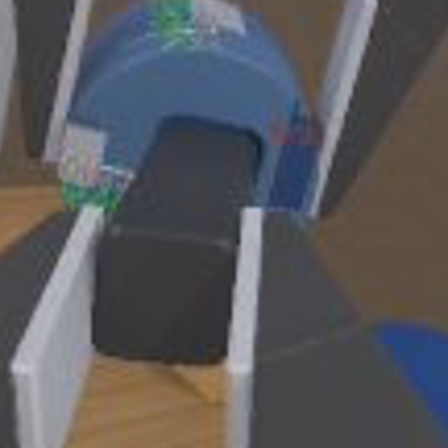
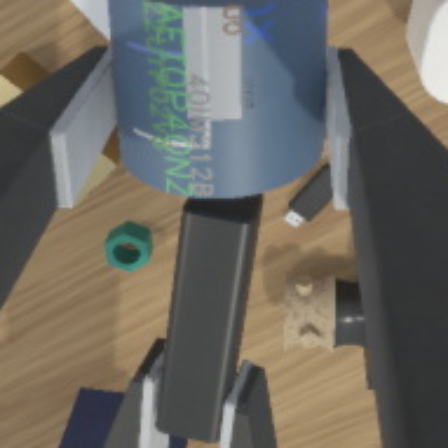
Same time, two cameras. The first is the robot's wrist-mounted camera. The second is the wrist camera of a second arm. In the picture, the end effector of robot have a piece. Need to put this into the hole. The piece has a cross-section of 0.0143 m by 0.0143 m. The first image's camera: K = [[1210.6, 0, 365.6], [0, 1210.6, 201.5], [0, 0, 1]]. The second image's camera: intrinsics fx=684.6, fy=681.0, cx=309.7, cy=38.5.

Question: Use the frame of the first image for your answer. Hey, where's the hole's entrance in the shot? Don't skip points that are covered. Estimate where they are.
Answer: (203, 173)
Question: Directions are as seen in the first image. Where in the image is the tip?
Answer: (201, 177)
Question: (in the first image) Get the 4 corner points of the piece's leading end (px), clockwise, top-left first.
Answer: (159, 127), (252, 138), (242, 227), (151, 216)
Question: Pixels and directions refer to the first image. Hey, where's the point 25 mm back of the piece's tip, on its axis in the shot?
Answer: (186, 227)
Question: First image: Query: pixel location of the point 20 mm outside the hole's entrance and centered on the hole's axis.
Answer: (209, 227)
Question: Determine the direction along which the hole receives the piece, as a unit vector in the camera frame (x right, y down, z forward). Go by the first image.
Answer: [-0.16, -0.39, 0.91]
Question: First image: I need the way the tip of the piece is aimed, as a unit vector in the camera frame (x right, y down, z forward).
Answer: [-0.06, -0.26, 0.96]
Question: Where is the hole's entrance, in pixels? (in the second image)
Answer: (233, 144)
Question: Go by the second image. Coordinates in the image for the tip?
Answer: (225, 198)
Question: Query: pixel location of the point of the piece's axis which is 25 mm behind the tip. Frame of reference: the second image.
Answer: (209, 308)
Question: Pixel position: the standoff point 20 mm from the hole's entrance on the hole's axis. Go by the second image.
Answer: (234, 230)
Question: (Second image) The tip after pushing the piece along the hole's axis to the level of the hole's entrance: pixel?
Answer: (223, 152)
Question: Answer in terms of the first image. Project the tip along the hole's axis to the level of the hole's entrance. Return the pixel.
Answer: (198, 152)
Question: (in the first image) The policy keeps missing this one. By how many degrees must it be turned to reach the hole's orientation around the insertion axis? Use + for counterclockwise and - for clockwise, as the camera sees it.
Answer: -8°
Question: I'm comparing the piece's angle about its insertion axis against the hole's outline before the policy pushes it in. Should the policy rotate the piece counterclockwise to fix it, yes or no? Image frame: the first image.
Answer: No.
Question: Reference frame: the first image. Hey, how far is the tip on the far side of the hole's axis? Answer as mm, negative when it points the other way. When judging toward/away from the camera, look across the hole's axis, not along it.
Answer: -3.5
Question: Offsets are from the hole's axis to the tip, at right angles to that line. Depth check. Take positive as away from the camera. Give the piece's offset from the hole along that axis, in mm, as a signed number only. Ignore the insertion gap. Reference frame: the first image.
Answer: -3.5
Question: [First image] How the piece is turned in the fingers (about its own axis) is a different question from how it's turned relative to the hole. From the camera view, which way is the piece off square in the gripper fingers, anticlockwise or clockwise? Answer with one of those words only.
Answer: clockwise
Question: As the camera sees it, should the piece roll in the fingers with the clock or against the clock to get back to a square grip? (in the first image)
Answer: against the clock
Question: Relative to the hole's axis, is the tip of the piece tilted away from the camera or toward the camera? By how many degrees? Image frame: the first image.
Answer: Away, 8 degrees
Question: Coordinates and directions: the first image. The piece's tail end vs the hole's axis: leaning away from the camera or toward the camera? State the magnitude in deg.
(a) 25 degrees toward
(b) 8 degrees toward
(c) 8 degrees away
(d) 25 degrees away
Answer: b
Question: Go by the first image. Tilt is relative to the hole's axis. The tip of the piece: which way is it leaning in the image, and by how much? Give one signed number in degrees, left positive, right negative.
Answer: -6°
